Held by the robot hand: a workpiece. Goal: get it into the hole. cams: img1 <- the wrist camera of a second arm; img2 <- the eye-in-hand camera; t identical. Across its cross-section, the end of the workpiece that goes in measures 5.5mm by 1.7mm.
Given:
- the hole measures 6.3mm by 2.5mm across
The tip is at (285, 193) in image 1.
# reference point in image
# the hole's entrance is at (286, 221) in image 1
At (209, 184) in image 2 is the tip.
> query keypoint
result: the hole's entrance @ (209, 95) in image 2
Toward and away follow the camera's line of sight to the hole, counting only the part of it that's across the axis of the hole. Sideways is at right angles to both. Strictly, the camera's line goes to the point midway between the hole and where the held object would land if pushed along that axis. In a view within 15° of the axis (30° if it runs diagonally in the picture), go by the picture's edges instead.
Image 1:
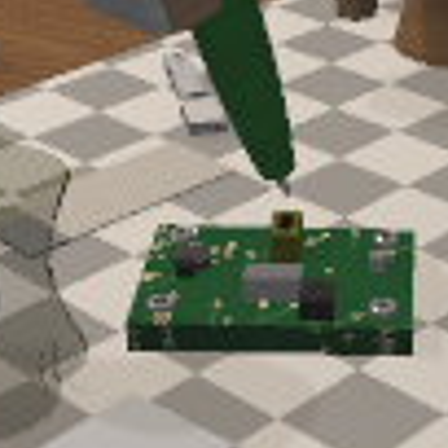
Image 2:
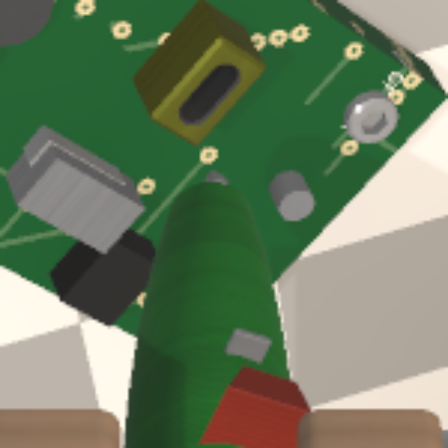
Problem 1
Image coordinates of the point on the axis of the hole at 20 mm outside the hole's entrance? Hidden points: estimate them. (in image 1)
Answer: (283, 126)
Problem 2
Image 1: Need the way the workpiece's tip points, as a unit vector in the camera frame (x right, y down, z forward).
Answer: [0.23, 0.77, 0.59]
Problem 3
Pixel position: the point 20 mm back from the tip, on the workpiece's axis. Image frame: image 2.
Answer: (209, 324)
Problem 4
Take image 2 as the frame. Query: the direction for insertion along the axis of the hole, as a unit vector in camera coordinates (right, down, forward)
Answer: [-0.28, -0.66, 0.70]
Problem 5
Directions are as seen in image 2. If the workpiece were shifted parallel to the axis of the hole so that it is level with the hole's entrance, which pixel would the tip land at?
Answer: (183, 130)
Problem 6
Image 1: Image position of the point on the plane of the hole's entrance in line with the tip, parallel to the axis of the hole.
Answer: (286, 231)
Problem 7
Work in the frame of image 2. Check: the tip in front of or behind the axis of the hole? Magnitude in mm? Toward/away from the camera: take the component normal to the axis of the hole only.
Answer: 2.1 mm behind
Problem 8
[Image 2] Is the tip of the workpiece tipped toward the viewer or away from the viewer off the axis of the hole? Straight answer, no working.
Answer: Away
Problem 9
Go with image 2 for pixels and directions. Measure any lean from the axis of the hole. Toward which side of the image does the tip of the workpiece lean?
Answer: Right
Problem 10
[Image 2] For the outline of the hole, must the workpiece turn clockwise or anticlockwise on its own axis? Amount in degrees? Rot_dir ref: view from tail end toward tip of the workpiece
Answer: 20° clockwise
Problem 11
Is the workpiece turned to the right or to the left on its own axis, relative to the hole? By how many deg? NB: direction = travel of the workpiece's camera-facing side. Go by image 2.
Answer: 20° left
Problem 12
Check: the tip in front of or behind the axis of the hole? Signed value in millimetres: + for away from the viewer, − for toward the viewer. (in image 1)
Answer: -3.9
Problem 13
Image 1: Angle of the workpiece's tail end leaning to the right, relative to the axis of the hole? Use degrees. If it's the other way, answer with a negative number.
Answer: -15
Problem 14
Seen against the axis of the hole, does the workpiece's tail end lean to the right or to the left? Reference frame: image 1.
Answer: Left
